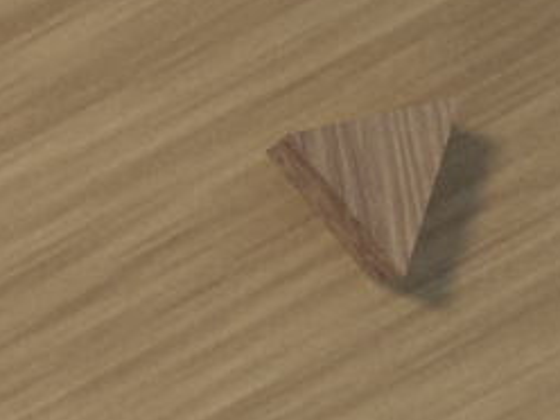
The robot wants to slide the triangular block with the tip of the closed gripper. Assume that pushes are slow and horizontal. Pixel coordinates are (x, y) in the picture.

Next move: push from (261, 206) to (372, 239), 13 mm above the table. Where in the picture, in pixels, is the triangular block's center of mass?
(369, 177)

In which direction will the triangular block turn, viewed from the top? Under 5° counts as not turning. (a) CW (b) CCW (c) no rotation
b
